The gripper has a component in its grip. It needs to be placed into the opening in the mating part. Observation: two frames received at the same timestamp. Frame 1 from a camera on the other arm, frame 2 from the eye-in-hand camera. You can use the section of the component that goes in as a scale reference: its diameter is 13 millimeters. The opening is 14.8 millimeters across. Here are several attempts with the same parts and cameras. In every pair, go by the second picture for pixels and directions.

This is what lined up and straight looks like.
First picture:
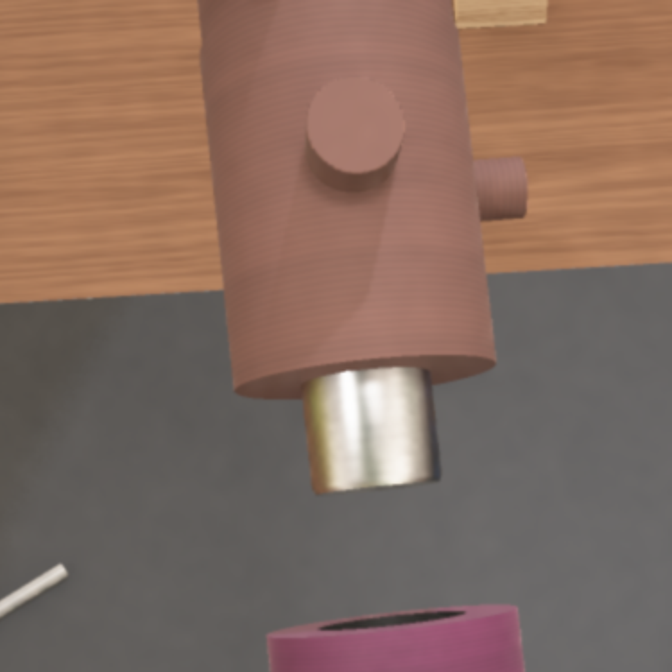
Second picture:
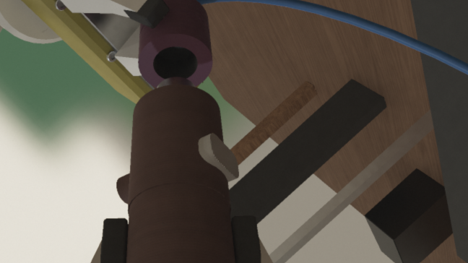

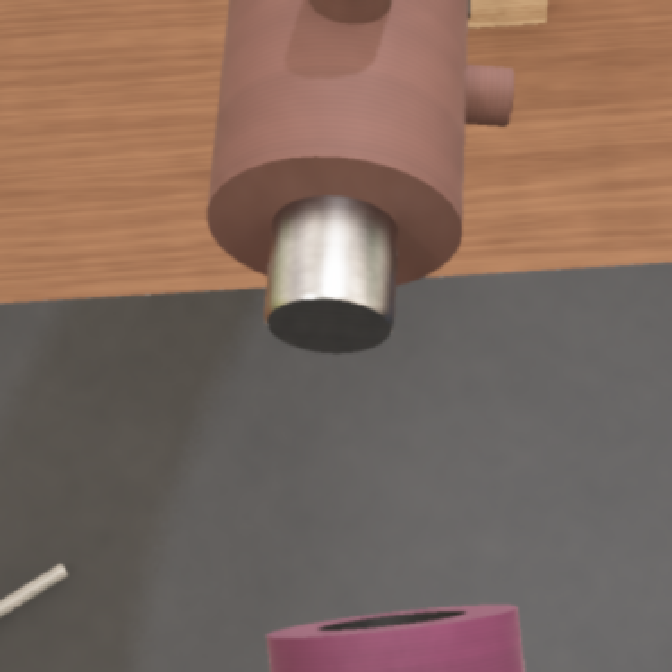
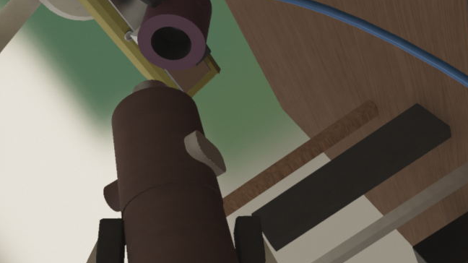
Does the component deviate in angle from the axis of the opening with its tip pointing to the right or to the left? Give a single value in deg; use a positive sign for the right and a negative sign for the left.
-18

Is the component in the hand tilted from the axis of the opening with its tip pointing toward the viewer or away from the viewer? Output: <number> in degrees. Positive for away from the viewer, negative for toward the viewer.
+5
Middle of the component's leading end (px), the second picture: [150, 94]
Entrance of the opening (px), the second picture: [171, 43]
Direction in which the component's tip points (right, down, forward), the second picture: [-0.15, -0.74, 0.66]
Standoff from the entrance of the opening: 30 mm

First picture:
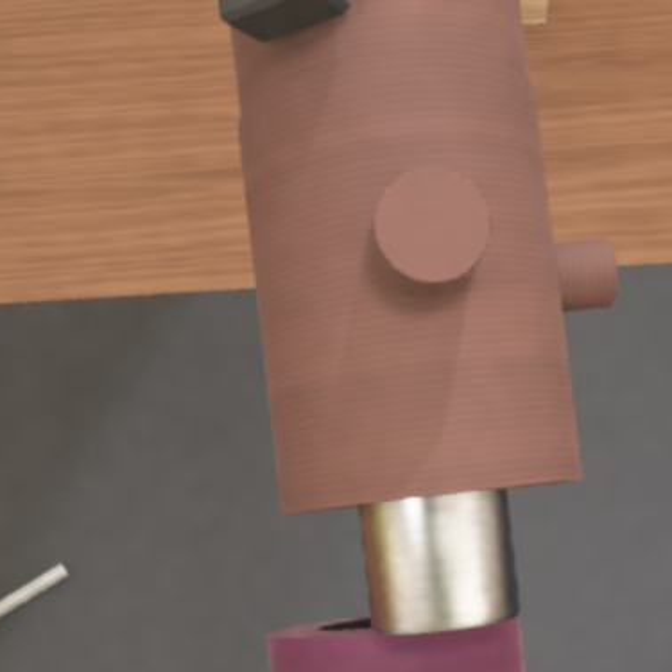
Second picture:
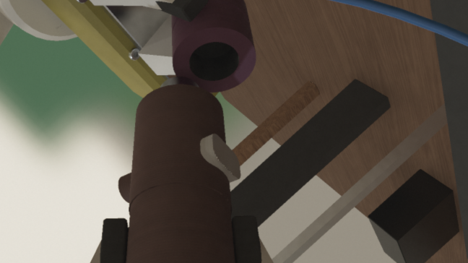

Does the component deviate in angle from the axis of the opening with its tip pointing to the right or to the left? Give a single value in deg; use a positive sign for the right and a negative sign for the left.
+1

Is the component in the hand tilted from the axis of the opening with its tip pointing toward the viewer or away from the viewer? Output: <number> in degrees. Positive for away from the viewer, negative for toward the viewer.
0
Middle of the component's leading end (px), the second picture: [179, 91]
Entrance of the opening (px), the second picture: [214, 62]
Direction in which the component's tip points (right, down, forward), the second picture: [0.01, -0.76, 0.65]
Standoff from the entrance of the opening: 0 mm

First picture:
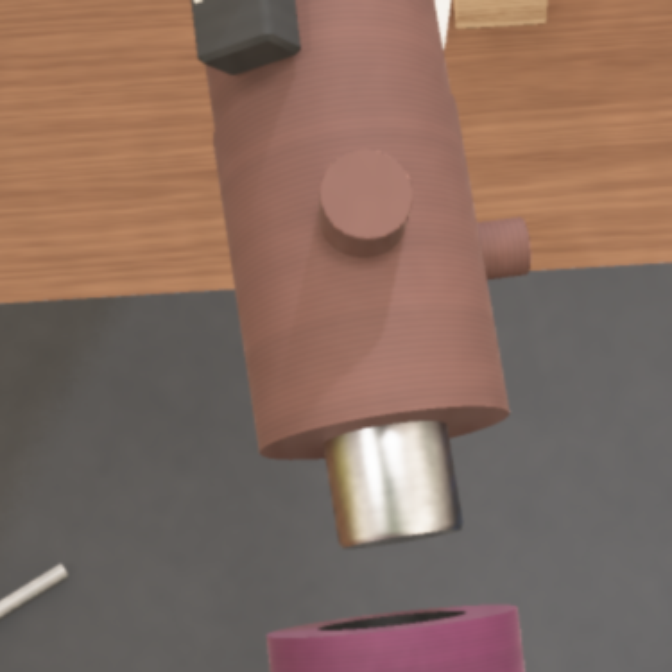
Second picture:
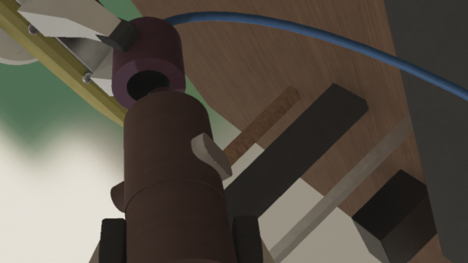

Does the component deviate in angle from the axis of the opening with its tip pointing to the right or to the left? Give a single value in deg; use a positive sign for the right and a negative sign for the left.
-2

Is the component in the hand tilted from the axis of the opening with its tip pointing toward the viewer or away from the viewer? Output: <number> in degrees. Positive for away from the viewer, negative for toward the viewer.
+4
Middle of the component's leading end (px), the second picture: [164, 101]
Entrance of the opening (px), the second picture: [148, 87]
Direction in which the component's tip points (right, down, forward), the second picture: [-0.08, -0.69, 0.72]
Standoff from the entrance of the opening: 8 mm

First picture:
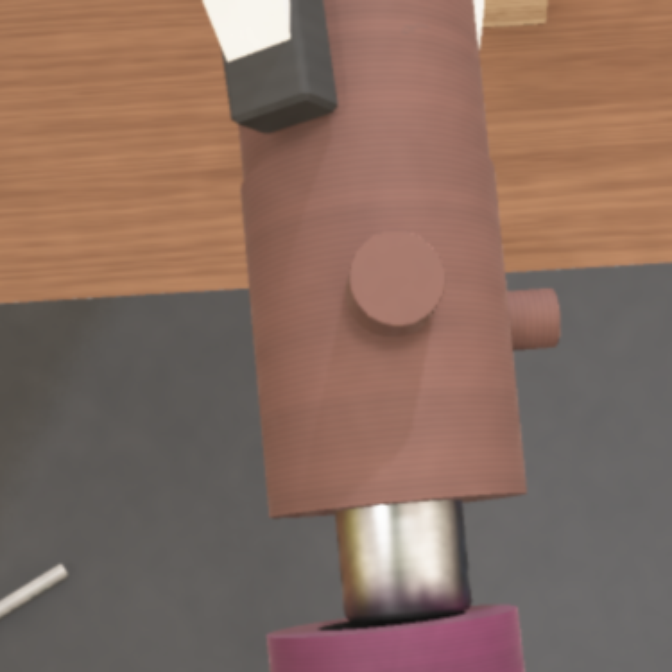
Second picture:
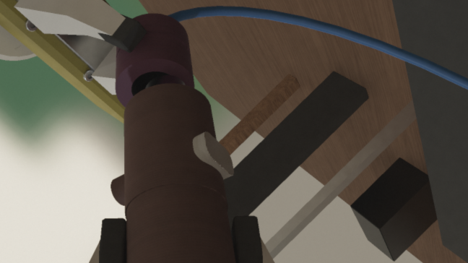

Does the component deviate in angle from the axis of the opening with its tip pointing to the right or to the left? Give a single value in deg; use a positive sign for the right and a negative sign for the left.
-1

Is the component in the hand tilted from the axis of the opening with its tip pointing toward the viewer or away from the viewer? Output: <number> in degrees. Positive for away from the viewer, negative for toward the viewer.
-1
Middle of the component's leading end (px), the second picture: [165, 89]
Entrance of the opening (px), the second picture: [155, 89]
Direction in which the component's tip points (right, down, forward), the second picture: [-0.07, -0.77, 0.64]
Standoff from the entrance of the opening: 0 mm
